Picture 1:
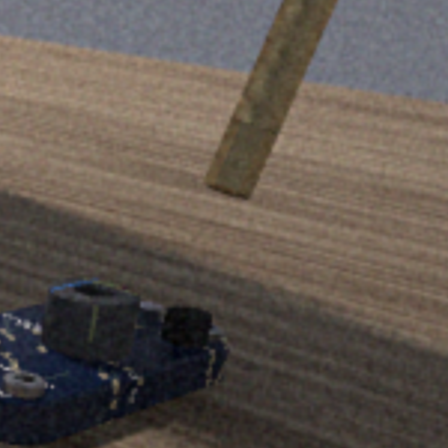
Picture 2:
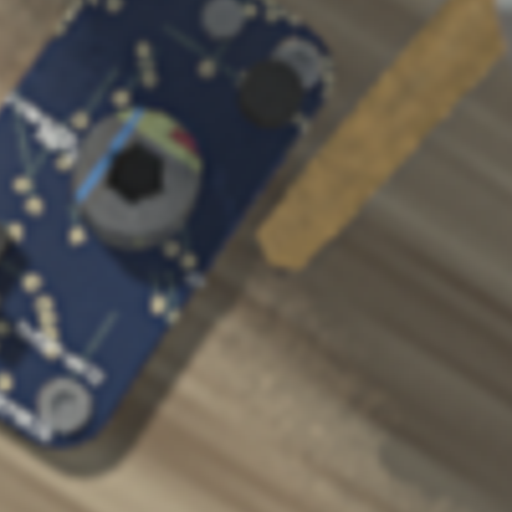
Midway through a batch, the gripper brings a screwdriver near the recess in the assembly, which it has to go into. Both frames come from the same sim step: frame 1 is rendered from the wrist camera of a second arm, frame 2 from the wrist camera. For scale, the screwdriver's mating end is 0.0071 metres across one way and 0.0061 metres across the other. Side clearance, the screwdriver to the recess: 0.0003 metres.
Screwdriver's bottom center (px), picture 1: [225, 192]
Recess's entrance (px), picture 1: [94, 290]
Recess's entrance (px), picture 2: [136, 172]
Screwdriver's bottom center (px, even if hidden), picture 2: [285, 242]
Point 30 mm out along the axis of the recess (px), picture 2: [147, 121]
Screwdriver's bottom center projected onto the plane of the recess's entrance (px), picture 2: [268, 268]
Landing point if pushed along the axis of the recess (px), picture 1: [198, 324]

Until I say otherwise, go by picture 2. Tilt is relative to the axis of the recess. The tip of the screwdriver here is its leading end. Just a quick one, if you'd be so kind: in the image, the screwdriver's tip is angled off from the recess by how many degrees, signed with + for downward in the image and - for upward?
+14°

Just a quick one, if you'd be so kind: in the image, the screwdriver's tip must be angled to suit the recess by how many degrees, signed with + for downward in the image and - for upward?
-14°

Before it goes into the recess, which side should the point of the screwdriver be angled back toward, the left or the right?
It should be angled back toward the right.

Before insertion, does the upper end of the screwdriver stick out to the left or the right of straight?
right

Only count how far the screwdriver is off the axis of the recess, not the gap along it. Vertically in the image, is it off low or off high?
Low

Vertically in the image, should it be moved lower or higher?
Higher

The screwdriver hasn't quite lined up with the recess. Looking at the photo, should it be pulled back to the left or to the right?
It should be pulled back to the left.

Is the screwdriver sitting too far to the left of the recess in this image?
No
